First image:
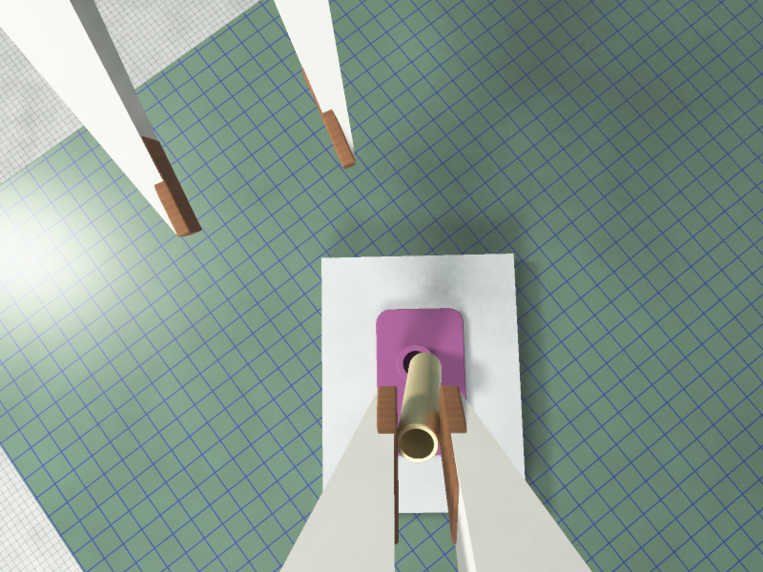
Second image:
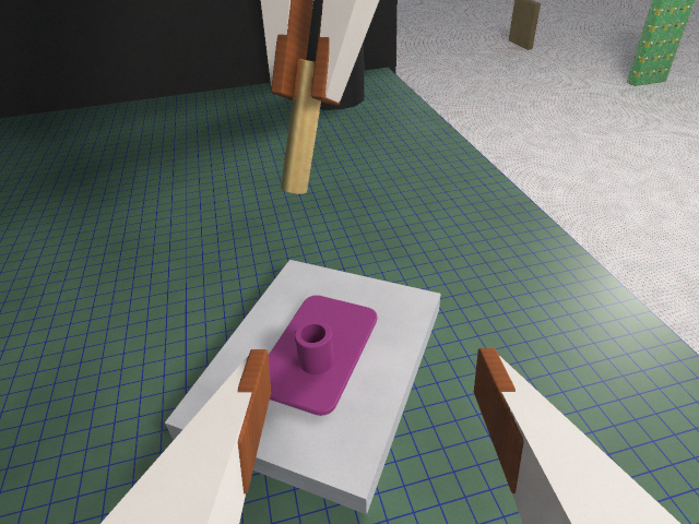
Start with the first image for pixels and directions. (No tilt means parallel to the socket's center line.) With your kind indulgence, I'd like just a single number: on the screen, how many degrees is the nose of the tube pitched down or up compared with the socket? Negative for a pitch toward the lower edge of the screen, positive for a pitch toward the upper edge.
+20.6°

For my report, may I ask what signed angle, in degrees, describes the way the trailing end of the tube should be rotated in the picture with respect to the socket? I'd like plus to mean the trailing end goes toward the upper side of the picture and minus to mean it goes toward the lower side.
+20.6°

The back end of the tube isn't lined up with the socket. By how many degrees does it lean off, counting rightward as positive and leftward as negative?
-5.4°
